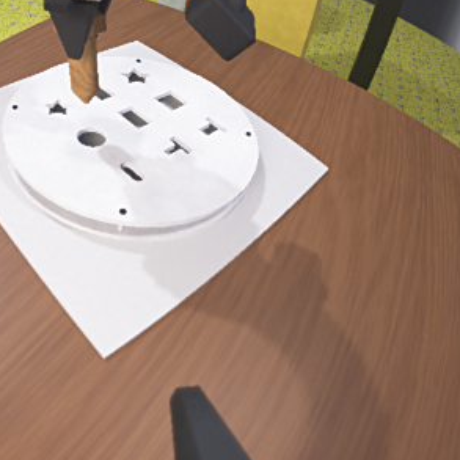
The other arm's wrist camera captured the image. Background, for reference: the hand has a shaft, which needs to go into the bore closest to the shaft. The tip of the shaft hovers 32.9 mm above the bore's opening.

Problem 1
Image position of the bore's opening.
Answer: (92, 136)
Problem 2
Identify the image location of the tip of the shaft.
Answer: (86, 102)
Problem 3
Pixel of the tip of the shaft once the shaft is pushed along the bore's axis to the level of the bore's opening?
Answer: (85, 135)
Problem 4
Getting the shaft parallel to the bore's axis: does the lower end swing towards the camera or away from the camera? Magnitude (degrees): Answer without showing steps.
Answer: away, 1.7°
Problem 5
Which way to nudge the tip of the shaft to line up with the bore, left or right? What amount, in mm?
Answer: right, 5.9 mm
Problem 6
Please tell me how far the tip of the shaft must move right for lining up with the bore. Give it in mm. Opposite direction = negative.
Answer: 5.9
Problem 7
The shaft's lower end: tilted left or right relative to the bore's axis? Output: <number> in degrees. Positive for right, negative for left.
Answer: 5.7
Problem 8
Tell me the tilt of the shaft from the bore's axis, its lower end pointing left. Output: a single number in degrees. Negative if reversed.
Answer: -5.7
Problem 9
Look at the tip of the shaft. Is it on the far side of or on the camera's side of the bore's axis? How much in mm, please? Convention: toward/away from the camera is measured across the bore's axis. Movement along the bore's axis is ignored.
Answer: far side, 1.4 mm
